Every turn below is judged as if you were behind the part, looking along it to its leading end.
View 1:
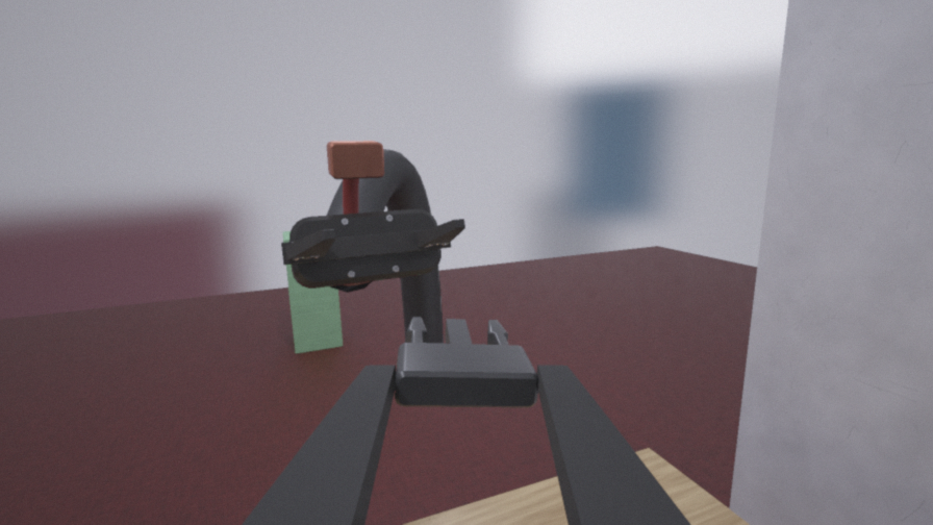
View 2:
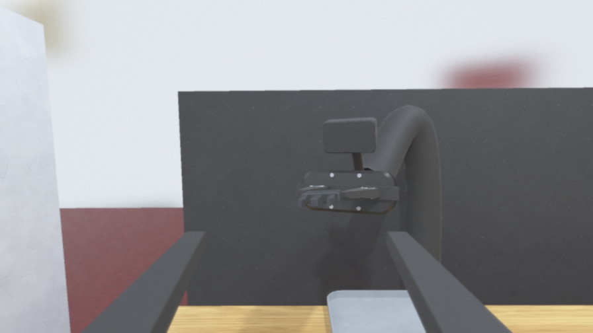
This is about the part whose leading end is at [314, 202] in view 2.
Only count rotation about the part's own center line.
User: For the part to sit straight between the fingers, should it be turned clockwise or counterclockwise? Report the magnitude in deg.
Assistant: 4° counterclockwise
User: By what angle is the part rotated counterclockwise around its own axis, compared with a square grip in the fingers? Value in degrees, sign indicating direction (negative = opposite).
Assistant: -4
